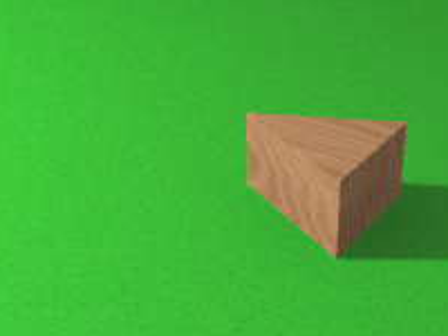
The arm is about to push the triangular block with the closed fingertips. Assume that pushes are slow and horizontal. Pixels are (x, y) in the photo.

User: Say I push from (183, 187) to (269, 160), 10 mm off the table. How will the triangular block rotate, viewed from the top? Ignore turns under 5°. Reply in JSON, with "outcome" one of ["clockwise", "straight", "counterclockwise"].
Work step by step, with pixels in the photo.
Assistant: In the photo, it goes mostly right.
The center of mass is at (328, 174). Projected to the push's height, it's at (327, 192).
The push's line passes above the center of mass.
Pushing right, above the center of mass, turns it clockwise.
Answer: {"outcome": "clockwise"}
